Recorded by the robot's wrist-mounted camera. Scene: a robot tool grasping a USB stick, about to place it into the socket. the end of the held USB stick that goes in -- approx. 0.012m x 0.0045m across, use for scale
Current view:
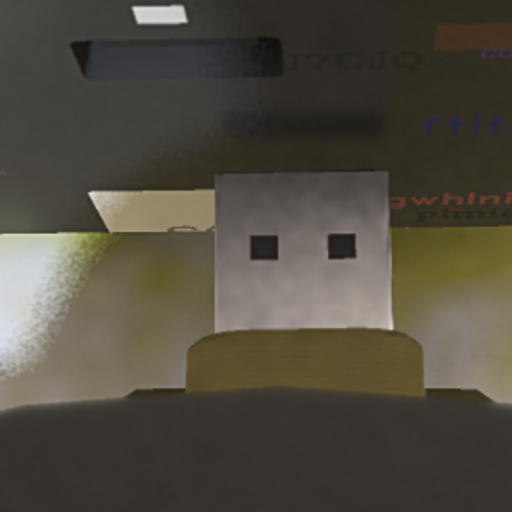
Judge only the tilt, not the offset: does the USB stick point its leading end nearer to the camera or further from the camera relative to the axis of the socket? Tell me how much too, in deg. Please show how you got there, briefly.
If it were straight, the USB stick would be seen about 68° from end-on
It's seen about 67° from end-on
Its tail end leans 68 - 67 = 1° nearer to the camera, so its leading end points further from the camera
=> Further, 1°
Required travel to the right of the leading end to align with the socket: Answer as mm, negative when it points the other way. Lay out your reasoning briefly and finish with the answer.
Leading end at [302, 182], socket at [179, 59]
Gap along the axis ≈ 2.2 mm
Pushed straight in, it lands at [302, 153]
Its miss has a component of 122.6 px to the right
Scale that way ≈ 15.22 px/mm
Offset = 122.6 / 15.22 = 8.1 mm
=> -8.1
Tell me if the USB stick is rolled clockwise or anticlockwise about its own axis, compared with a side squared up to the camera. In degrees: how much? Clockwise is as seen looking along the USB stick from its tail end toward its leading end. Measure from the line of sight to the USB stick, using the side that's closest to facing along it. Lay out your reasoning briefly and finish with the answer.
Across its leading end, its midline runs from [217, 183] to [387, 180]
Square to the camera, that would run from [216, 183] to [386, 180]
So it's rolled about 0°
=> 0°
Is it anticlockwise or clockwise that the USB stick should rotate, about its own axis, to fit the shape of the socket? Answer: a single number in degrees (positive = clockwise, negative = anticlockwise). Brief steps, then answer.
Across its leading end, its midline runs from [217, 183] to [387, 180]
Matched to the socket, that would run from [217, 184] to [387, 179]
So it's rolled about 2° clockwise
=> -2
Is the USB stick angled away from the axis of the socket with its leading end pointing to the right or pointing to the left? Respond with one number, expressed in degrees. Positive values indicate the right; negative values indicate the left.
-1
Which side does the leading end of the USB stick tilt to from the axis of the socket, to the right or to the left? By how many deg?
Left, 1°
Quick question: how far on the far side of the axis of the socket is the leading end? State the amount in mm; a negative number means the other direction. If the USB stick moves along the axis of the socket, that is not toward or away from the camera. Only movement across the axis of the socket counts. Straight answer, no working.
13.6
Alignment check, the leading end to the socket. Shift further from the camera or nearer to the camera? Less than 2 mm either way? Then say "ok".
Nearer
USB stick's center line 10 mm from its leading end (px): [304, 317]
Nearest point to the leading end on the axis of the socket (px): [178, 92]
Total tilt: 1°
